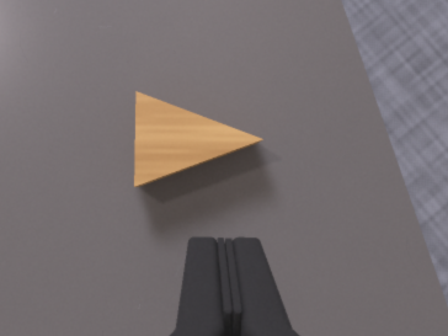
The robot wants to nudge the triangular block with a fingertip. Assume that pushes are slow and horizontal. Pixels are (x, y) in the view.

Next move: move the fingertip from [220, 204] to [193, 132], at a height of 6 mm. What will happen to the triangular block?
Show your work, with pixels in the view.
In the view, it goes mostly up.
The center of mass is at [178, 140].
The push's line passes right of the center of mass.
Pushing up, right of the center of mass, turns it counterclockwise.
Answer: It slides, and turns counterclockwise by about 35° (seen from above).
